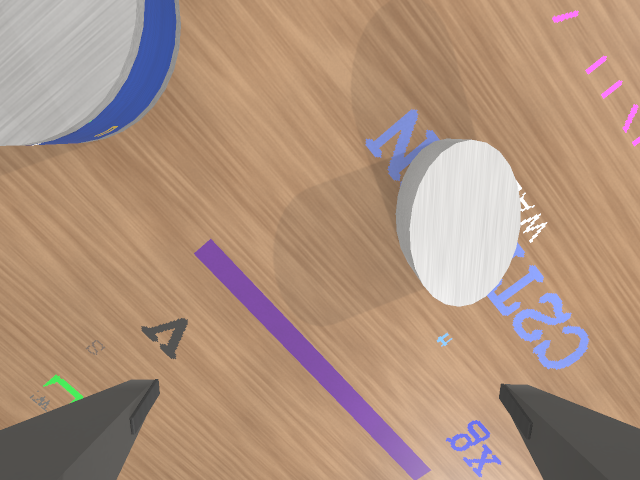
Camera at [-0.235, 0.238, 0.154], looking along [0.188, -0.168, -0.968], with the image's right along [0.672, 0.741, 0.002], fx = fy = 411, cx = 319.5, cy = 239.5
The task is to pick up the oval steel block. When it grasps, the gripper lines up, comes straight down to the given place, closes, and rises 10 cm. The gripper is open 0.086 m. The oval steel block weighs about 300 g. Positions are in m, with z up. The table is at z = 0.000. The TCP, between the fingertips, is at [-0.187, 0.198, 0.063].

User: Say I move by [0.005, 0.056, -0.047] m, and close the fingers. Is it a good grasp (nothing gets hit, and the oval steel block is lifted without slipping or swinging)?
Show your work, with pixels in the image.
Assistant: Open fingertips: [332, 215] and [583, 219]
Their height above the table: 0.016 m
Way in: clear.
The fingers overlap it by 0.009 m from their tips.
Width at the pads: 0.035 m
Once gripped, the pads press on it head-on.
Weight: about 300 g
Center of mass: [452, 219], 0.002 m horizontally from the middle of where it's gripped
The pads can hold that.
Answer: Yes.
